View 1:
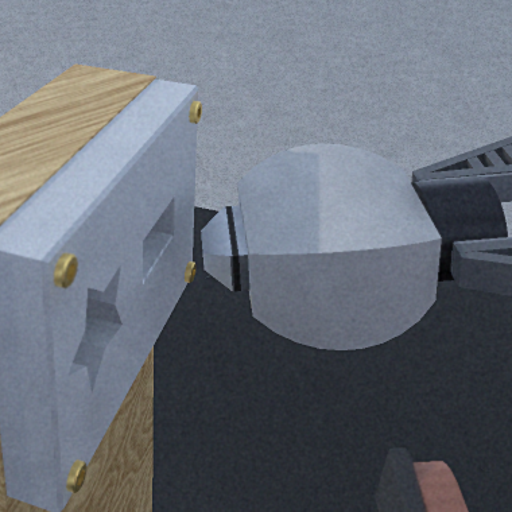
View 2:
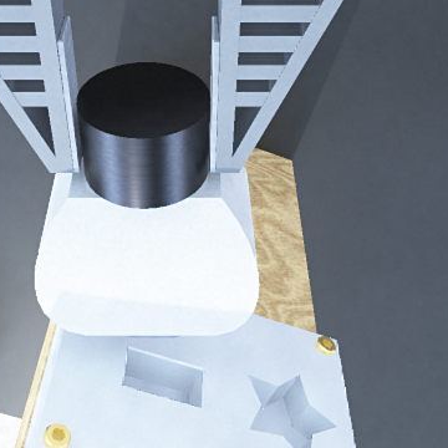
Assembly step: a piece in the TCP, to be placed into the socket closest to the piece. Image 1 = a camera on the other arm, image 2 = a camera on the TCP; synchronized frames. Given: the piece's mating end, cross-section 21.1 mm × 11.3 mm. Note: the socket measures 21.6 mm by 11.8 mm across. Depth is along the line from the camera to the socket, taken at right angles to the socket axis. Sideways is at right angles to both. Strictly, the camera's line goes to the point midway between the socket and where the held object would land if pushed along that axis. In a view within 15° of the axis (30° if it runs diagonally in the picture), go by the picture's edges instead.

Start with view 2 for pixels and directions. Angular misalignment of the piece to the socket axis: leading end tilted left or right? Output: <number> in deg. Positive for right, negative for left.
17

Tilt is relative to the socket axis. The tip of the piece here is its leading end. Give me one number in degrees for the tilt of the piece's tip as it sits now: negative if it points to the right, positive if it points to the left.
-17°

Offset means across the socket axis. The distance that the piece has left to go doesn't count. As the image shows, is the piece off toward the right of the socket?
No

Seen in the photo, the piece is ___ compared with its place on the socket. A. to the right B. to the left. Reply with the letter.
B

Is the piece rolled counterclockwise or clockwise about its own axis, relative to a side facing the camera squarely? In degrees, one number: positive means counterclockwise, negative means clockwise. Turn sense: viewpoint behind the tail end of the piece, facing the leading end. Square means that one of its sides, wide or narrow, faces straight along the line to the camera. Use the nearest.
-4

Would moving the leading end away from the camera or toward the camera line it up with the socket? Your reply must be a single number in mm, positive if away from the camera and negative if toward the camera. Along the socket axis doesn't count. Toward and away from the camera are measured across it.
-3.3

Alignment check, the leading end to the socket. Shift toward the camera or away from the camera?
toward

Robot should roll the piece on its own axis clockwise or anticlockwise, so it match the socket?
clockwise

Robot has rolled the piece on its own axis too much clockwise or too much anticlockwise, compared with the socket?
anticlockwise

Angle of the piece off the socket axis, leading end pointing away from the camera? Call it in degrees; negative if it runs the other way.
13
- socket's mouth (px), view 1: (159, 238)
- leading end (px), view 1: (202, 249)
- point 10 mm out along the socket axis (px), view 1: (196, 246)
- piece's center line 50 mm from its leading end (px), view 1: (392, 233)
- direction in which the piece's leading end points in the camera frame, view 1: [-1.00, 0.09, 0.02]
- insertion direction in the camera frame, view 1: [-0.94, -0.15, 0.29]
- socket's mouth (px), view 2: (164, 376)
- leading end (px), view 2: (154, 329)
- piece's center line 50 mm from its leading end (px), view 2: (147, 189)
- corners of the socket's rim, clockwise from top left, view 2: (128, 347), (203, 369), (202, 406), (123, 384)
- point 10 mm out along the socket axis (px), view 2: (178, 353)
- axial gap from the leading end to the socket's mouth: 9.6 mm
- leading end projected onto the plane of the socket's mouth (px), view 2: (142, 352)
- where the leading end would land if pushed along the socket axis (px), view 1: (168, 242)
